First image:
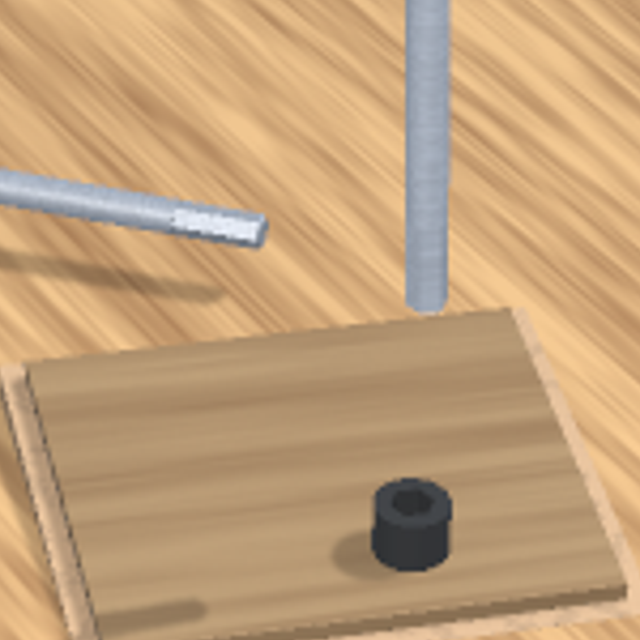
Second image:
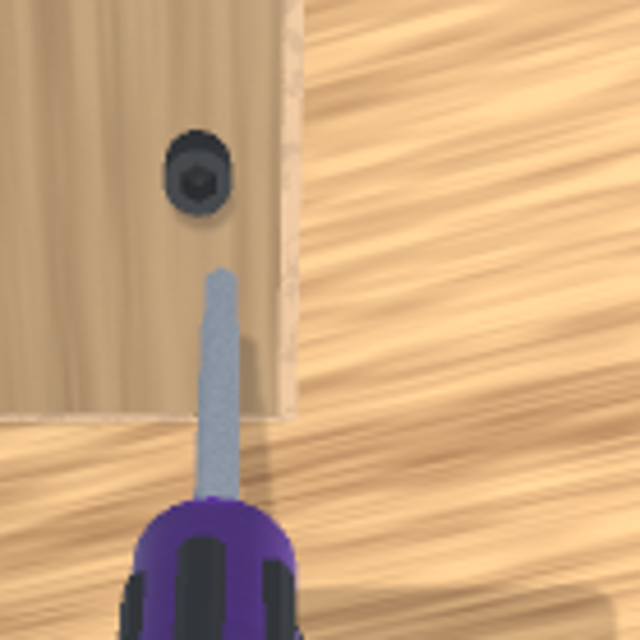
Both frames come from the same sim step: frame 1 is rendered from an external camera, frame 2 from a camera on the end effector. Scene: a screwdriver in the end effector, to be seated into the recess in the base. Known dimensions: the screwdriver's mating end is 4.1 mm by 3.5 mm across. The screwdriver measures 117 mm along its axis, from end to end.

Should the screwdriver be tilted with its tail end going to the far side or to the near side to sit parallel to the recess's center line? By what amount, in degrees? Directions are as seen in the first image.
1 degree to the near side
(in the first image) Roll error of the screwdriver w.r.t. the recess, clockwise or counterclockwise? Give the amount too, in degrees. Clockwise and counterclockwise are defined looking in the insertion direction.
Can't tell exactly from this view: probably between 14 degrees clockwise and 17 degrees counterclockwise. I'd look again from closer, or from another side.
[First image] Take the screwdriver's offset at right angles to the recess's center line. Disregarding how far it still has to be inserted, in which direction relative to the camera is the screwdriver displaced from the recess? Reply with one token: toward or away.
toward
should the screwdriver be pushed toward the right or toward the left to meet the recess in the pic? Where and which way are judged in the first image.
toward the left
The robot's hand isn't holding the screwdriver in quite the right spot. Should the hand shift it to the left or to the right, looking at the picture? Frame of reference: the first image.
It should shift it to the left.
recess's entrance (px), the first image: [412, 502]
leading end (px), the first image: [426, 304]
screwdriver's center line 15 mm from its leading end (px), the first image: [427, 173]
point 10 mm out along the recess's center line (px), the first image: [414, 424]
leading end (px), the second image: [221, 283]
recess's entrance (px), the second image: [198, 183]
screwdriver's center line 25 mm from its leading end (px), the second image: [218, 402]
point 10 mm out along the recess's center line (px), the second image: [197, 220]
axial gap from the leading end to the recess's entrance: 2.6 cm
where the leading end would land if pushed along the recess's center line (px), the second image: [219, 182]
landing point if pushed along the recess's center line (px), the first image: [420, 517]
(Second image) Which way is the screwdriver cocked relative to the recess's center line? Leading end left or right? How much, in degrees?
1 degree right
